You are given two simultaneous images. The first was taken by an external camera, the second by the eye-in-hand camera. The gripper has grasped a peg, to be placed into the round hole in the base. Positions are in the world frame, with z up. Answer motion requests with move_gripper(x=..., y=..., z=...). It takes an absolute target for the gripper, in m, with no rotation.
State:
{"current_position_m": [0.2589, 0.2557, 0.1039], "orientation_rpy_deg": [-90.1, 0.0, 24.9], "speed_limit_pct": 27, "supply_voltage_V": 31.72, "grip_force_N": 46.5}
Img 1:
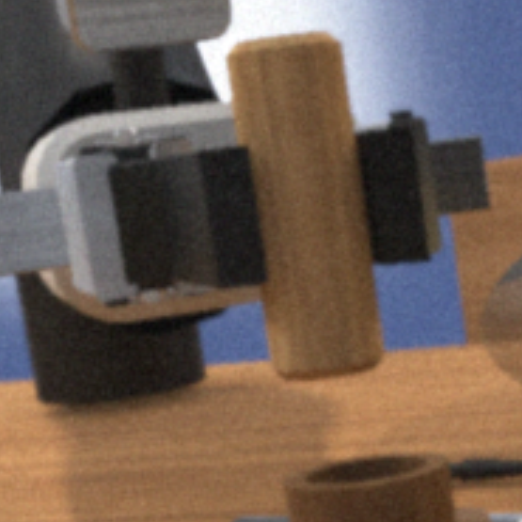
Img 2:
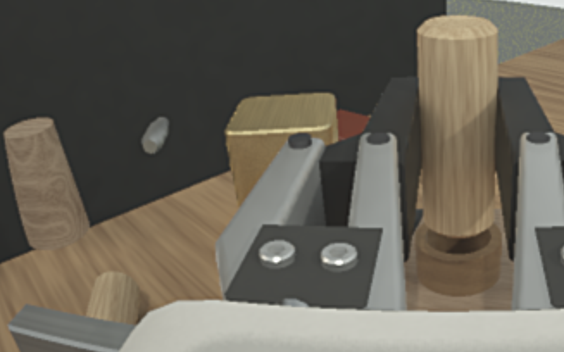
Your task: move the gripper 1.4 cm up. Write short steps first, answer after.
Now at [0.2589, 0.2557, 0.1039]
Move by [0.0000, 0.0000, 0.0140]
x: 0.2589 + 0.0000 = 0.2589
y: 0.2557 + 0.0000 = 0.2557
z: 0.1039 + 0.0140 = 0.1179
So: move_gripper(x=0.2589, y=0.2557, z=0.1179)
